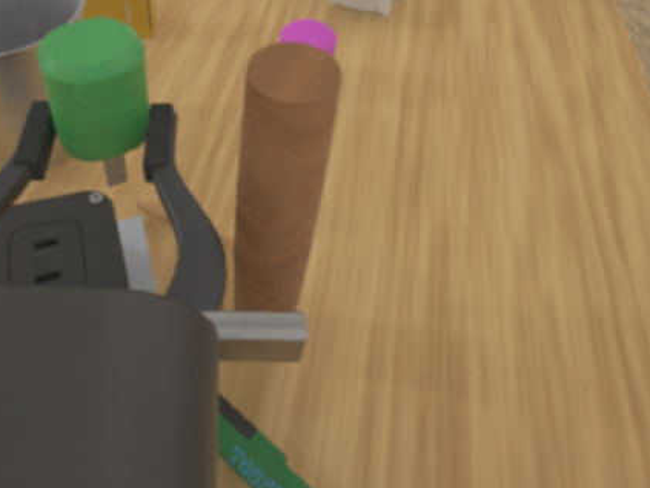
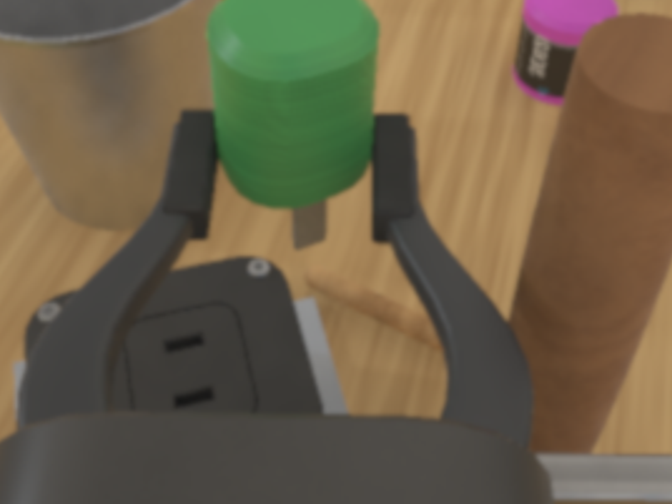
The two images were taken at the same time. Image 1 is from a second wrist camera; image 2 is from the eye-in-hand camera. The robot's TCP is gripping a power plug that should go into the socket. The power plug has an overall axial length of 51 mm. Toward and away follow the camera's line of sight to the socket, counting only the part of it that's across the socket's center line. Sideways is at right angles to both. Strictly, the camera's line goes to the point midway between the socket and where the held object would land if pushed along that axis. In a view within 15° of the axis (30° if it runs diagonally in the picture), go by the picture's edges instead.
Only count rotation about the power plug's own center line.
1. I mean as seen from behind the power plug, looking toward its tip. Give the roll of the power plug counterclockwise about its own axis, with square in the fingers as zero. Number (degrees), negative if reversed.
26.4
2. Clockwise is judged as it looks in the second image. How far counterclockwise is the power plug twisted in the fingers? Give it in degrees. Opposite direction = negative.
26.4
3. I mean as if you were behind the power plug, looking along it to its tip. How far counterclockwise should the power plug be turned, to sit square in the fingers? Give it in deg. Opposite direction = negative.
-26.4
